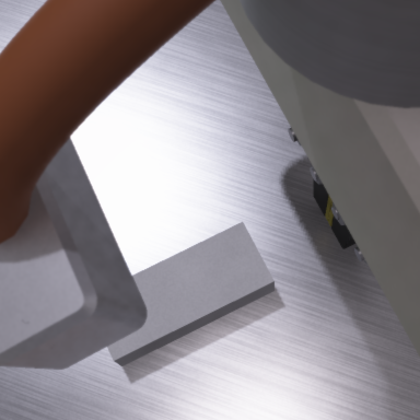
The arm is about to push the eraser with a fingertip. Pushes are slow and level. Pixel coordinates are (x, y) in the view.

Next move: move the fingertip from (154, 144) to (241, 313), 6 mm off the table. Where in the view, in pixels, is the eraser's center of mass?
(181, 294)

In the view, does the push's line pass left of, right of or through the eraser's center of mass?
Right of it

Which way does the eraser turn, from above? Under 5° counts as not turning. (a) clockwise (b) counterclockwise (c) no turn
a
